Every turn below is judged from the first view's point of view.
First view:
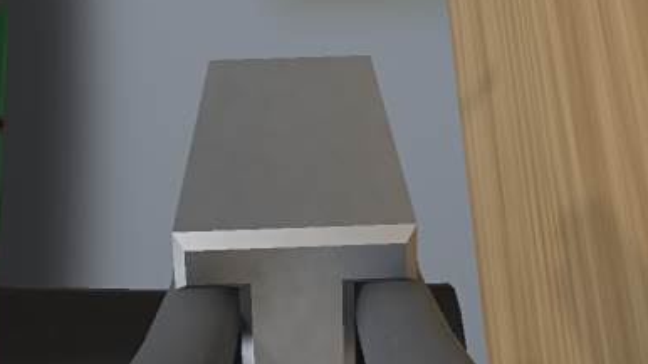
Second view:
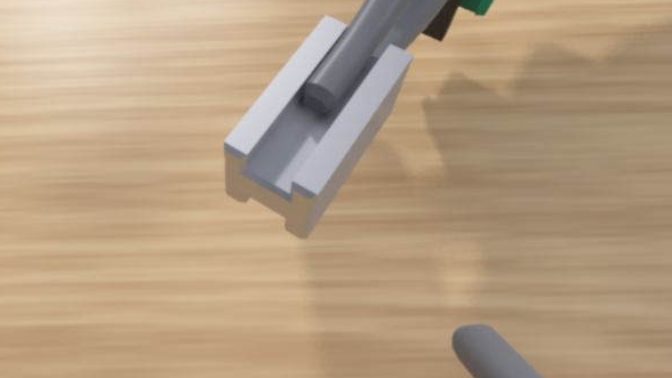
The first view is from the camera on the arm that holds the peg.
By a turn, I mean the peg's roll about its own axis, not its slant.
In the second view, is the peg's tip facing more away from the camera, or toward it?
Toward
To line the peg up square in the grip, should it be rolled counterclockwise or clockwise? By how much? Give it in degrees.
0°
